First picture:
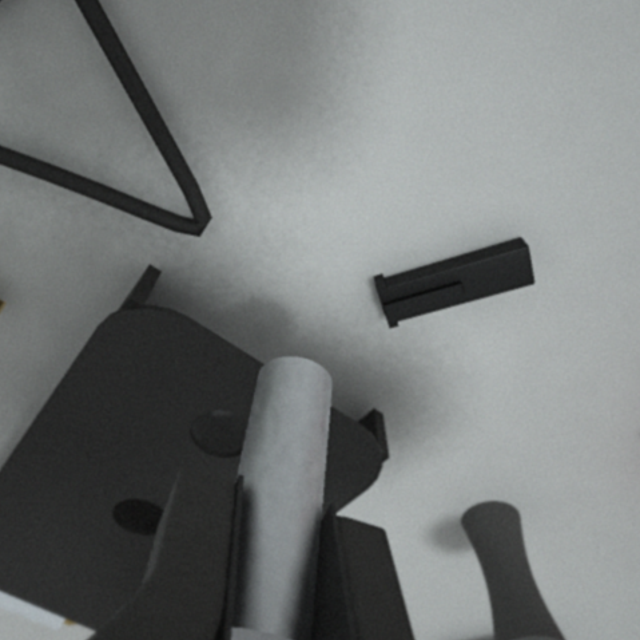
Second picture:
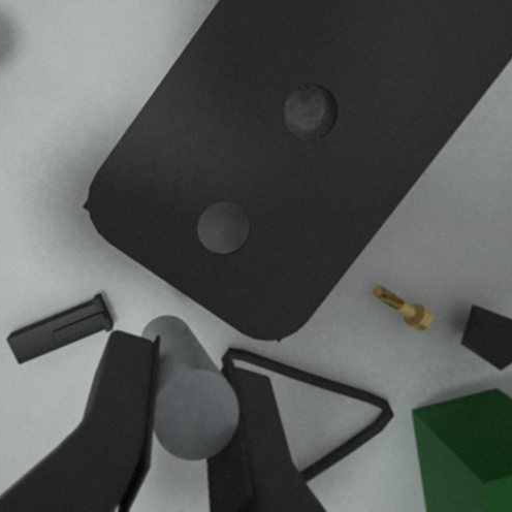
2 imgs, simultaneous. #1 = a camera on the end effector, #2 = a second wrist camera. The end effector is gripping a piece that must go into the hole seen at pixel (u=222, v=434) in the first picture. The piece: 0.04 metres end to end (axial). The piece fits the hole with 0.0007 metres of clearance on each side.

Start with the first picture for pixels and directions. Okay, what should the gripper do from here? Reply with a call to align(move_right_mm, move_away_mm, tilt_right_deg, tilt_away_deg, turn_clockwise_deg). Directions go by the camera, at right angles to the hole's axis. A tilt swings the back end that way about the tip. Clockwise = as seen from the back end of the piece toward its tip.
align(-12.4, 27.3, 3, -12, 0)
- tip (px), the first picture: (295, 381)
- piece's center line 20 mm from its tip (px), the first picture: (279, 488)
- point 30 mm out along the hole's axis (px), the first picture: (195, 563)
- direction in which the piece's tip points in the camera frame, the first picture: [0.15, -0.68, 0.72]
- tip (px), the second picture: (166, 342)
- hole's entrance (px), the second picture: (224, 228)
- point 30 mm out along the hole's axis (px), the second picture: (251, 259)
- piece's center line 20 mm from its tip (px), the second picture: (177, 369)
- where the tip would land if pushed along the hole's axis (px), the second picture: (165, 322)
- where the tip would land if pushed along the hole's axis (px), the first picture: (297, 343)

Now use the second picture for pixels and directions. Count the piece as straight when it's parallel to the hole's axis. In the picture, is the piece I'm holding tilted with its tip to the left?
Yes

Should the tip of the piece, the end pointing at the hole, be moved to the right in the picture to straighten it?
Yes
